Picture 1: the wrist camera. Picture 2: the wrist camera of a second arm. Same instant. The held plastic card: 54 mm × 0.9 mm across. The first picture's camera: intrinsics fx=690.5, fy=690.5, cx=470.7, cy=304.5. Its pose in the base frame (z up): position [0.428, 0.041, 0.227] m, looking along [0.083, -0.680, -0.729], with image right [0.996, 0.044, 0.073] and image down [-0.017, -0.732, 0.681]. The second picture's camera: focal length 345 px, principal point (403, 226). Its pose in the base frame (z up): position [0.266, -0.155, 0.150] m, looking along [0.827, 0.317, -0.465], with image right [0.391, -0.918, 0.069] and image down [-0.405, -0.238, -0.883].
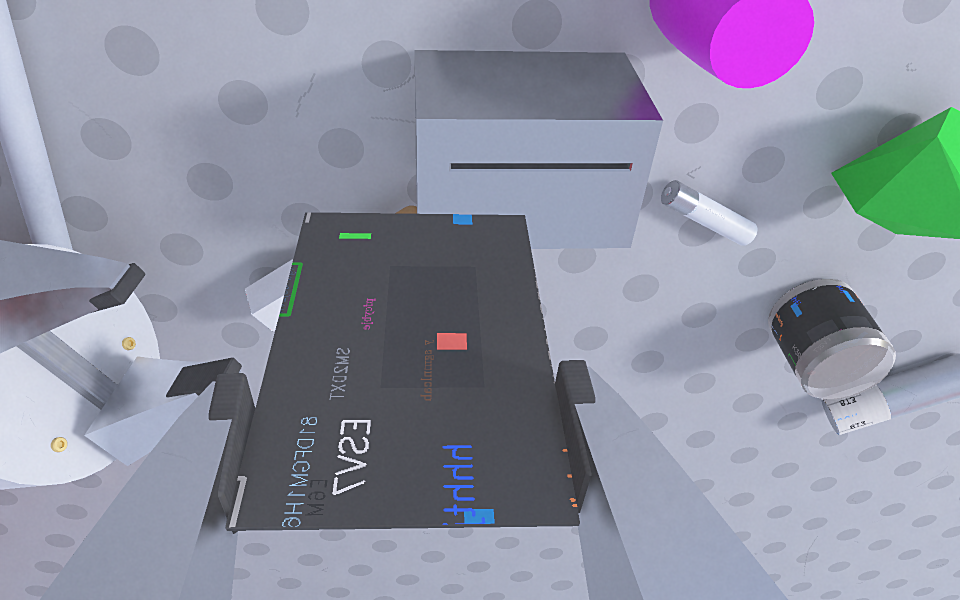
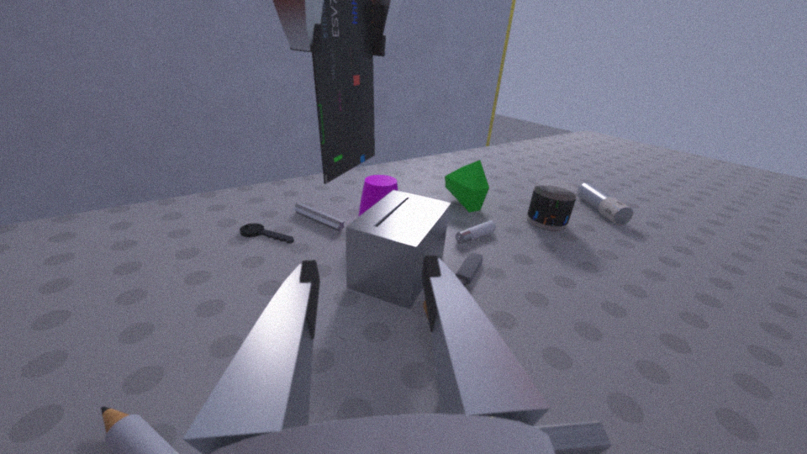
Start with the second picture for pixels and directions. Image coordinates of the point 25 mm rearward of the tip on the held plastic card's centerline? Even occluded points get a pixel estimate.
(350, 123)
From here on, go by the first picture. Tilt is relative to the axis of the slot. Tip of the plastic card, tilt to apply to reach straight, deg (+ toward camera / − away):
2°
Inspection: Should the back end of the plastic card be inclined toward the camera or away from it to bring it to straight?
The back end should be inclined 2° away from the camera.
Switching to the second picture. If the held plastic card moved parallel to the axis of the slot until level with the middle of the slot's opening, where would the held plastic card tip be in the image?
(352, 229)
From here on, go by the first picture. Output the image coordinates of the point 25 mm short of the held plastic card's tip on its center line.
(413, 278)
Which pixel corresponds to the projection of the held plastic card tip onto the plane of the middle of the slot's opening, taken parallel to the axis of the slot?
(414, 135)
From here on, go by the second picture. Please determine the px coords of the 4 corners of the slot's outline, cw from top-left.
(374, 225), (407, 197), (409, 197), (377, 226)
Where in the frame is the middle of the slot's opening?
(393, 210)
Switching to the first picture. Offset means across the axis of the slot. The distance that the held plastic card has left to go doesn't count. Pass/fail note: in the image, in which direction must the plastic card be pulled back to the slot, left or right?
Right
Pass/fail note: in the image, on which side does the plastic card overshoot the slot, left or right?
Left
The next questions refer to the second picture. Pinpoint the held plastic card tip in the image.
(352, 168)
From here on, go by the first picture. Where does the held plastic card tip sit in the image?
(416, 214)
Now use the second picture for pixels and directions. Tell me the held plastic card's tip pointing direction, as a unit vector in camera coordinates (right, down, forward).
[-0.02, 0.88, 0.48]
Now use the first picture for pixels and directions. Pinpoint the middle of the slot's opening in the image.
(541, 167)
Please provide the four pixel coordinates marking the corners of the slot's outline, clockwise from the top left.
(452, 164), (629, 164), (628, 169), (452, 170)
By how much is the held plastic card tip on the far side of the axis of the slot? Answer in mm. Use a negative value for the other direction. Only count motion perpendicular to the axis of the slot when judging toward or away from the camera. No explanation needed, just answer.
-18
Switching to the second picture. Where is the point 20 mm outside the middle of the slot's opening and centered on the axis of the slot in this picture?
(395, 183)
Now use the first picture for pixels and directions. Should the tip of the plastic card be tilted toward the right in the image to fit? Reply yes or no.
no
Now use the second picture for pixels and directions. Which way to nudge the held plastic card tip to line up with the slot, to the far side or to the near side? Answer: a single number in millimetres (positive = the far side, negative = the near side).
30
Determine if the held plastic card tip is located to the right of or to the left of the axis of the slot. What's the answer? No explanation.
left
